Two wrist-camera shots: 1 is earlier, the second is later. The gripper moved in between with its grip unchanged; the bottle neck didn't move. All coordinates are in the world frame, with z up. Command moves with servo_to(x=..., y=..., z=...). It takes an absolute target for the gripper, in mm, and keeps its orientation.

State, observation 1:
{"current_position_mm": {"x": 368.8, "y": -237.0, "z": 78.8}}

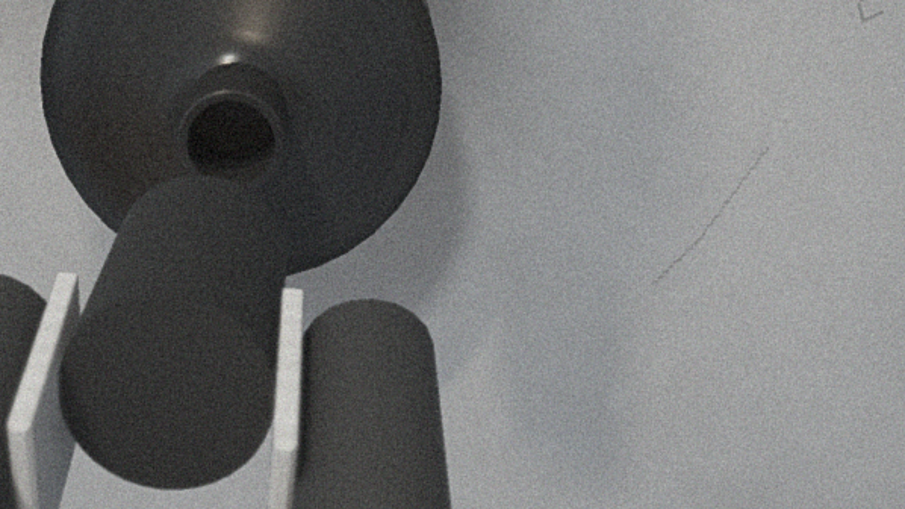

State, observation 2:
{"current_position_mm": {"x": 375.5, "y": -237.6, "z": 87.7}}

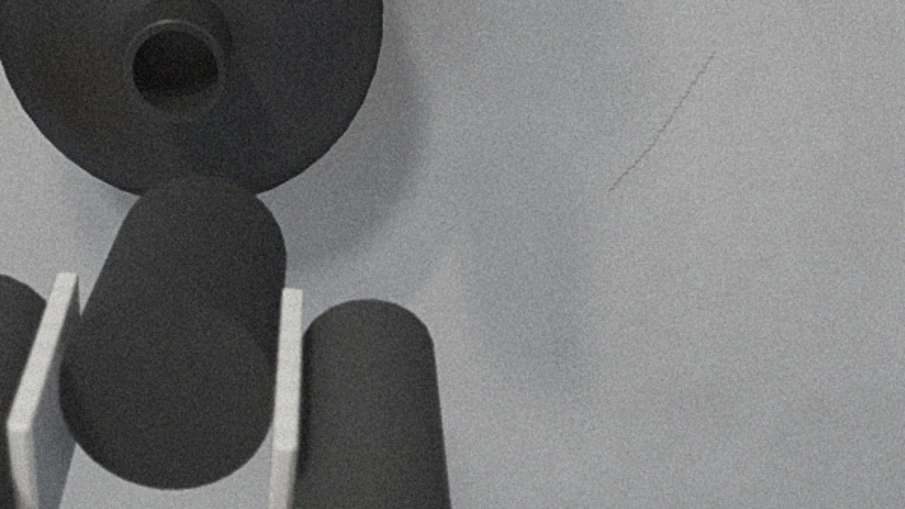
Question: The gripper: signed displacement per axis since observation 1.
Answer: {"x": 6.7, "y": -0.6, "z": 8.9}
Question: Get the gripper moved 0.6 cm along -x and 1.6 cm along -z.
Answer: servo_to(x=369.5, y=-237.6, z=71.7)
